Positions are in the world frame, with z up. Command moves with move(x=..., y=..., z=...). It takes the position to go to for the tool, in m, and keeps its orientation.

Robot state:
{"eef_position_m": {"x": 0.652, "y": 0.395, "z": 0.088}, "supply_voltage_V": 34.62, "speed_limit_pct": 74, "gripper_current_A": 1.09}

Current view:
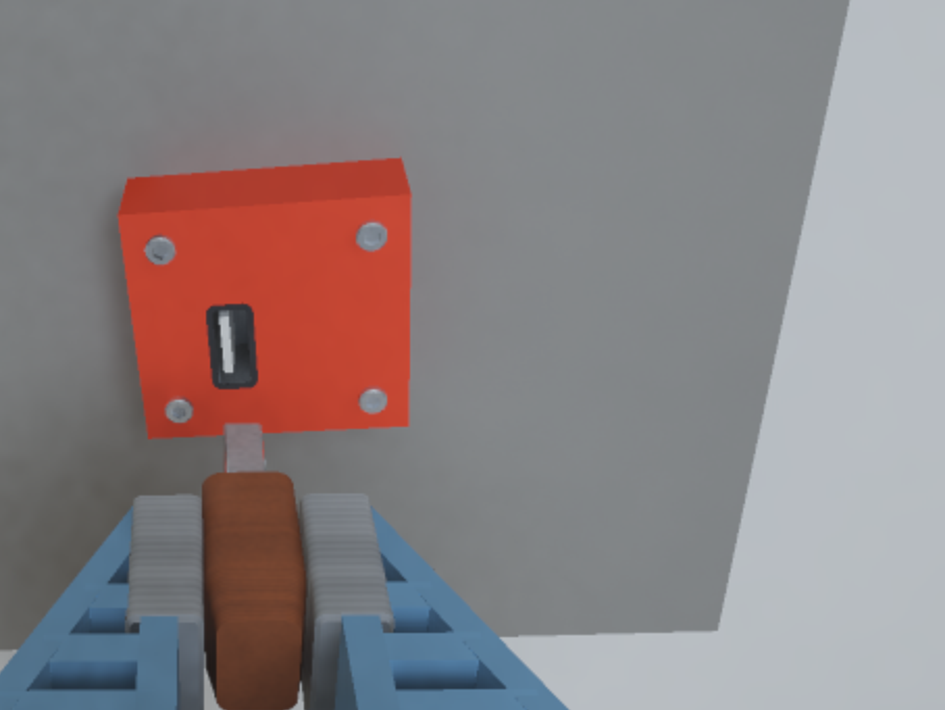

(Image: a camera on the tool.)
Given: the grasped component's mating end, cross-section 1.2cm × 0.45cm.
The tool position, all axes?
{"x": 0.652, "y": 0.395, "z": 0.088}

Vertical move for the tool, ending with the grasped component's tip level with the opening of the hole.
move(x=0.652, y=0.395, z=0.053)

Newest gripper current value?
1.09 A
